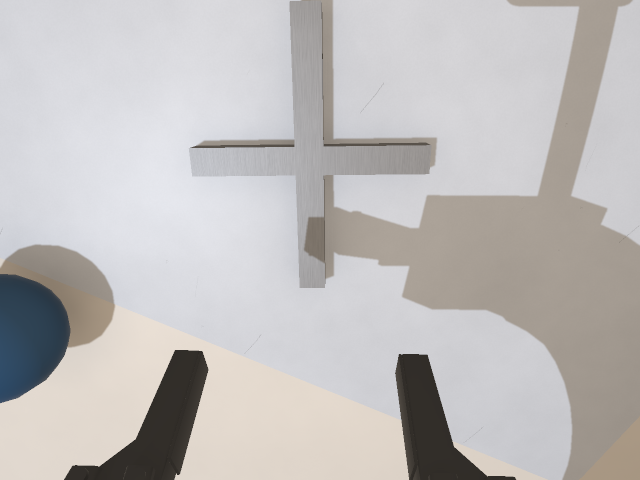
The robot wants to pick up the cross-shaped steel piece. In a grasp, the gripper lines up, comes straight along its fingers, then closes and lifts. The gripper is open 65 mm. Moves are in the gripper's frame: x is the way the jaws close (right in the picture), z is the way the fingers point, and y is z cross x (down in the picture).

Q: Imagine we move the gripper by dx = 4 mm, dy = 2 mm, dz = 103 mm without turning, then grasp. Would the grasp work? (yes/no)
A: yes

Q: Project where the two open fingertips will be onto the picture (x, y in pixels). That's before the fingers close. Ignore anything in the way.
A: [261, 197] and [381, 198]

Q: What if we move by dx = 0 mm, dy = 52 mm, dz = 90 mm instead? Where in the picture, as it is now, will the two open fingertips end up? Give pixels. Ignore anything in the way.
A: [259, 280] and [368, 282]

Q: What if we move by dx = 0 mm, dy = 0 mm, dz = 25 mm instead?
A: [220, 305] and [387, 307]

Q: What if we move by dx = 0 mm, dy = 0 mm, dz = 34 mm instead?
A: [226, 287] and [386, 289]

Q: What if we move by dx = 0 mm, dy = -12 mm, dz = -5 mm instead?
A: [193, 352] and [403, 355]

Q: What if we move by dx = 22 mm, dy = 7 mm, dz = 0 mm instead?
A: [271, 373] and [457, 376]

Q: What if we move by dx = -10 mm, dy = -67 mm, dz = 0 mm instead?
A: [111, 195] and [387, 197]

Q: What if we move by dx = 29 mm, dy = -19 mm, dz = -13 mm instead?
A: [283, 362] and [515, 366]
